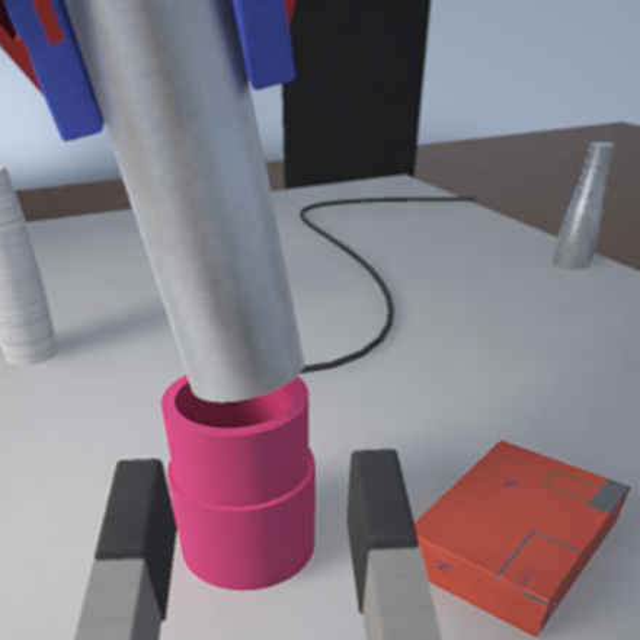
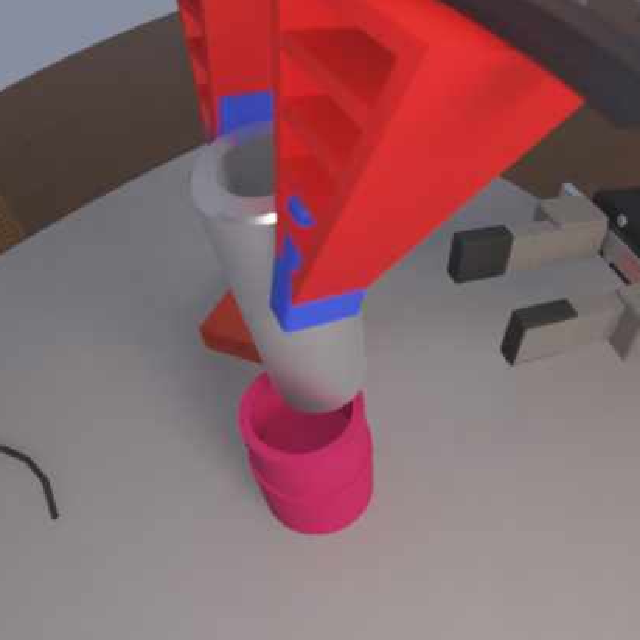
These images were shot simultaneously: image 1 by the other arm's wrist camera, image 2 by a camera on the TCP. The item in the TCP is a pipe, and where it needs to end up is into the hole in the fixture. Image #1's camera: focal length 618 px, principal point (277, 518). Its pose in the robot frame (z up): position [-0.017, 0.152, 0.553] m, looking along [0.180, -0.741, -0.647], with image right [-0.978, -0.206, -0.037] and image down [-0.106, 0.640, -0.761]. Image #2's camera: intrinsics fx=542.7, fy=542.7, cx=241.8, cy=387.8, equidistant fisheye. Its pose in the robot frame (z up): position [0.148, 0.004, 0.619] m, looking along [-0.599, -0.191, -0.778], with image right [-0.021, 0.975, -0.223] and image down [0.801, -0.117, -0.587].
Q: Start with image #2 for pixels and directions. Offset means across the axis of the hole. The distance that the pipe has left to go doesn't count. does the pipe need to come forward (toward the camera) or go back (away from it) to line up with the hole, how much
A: forward, 6.0 mm

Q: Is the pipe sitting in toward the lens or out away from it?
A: out

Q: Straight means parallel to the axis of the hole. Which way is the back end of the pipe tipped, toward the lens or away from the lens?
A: Toward the lens
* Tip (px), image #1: (247, 373)
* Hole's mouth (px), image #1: (235, 395)
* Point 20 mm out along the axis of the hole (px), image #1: (229, 335)
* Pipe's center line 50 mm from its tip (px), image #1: (197, 183)
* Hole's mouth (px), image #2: (300, 408)
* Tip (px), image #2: (318, 369)
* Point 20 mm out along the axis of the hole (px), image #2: (292, 374)
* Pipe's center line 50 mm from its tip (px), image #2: (296, 284)
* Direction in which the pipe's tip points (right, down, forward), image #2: [0.24, 0.43, 0.87]
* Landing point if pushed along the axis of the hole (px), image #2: (321, 390)
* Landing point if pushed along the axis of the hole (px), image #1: (250, 410)
